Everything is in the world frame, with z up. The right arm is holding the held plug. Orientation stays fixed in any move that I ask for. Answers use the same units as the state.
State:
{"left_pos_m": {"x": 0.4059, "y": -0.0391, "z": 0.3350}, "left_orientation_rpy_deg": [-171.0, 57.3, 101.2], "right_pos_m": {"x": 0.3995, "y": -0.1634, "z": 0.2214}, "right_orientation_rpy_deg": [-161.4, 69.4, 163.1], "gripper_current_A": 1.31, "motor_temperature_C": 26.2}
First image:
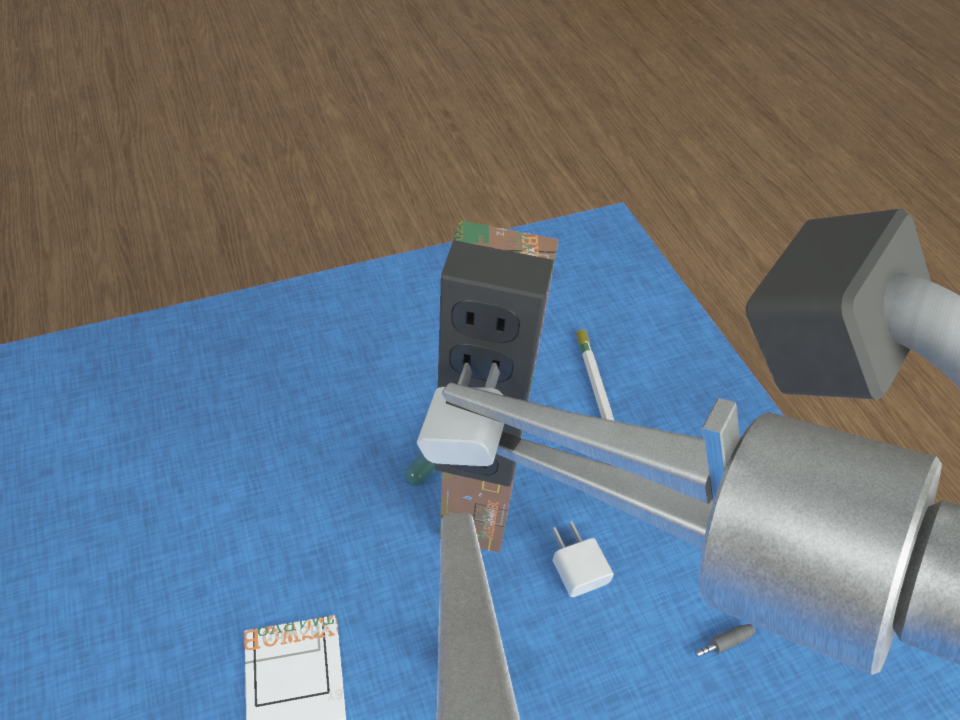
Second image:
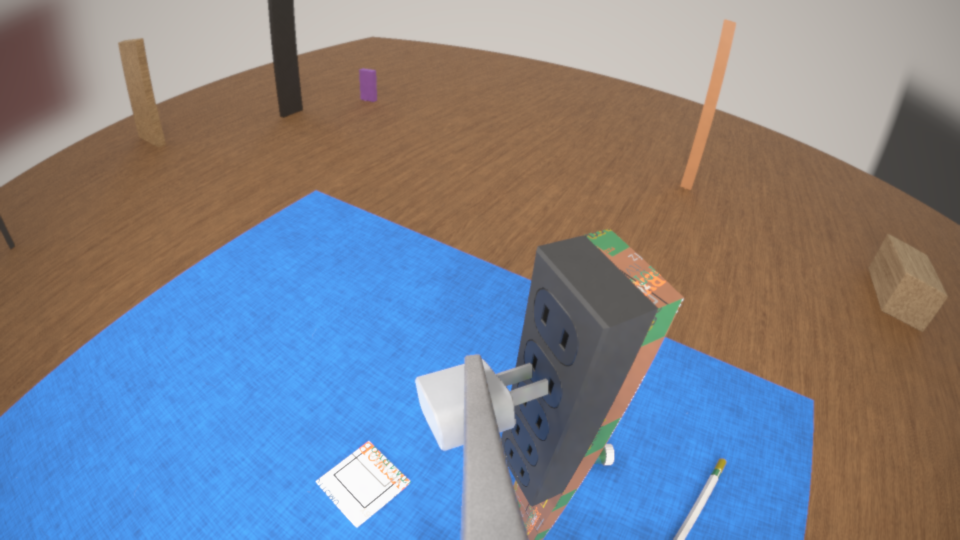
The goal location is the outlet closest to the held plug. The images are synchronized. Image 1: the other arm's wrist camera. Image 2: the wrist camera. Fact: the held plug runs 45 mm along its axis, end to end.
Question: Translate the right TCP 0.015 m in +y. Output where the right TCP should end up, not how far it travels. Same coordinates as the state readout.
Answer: {"x": 0.3995, "y": -0.1484, "z": 0.2214}
